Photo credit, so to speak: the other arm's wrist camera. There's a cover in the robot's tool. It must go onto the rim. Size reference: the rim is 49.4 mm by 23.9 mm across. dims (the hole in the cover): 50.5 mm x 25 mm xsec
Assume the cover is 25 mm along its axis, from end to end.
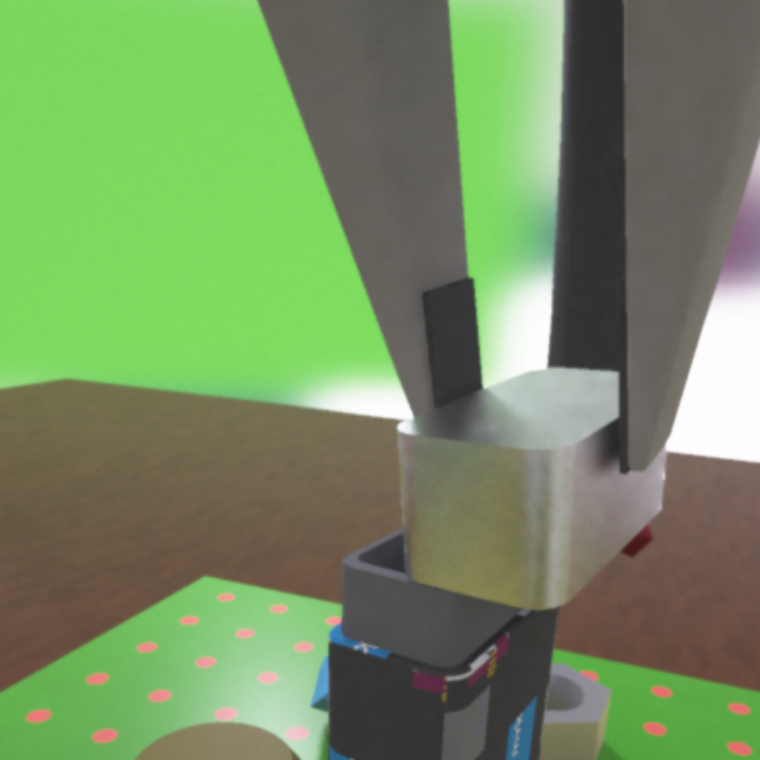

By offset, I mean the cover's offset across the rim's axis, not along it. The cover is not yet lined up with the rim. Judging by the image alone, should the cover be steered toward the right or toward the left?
Toward the left
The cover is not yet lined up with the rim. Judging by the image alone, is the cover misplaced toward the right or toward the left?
Toward the right
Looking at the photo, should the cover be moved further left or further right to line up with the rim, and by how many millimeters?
Further left, 15.2 mm
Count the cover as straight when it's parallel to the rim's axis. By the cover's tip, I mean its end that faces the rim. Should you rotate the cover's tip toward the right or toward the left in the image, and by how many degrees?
Toward the left, 5°
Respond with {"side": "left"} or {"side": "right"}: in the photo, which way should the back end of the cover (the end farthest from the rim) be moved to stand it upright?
{"side": "right"}
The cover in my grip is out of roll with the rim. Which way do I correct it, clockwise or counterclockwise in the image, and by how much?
Counterclockwise, by 4°.
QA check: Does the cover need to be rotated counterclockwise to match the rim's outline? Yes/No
Yes
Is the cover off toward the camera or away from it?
toward
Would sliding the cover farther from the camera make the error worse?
No
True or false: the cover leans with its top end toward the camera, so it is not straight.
True
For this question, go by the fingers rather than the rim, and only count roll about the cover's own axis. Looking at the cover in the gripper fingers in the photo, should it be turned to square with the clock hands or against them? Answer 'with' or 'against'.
against
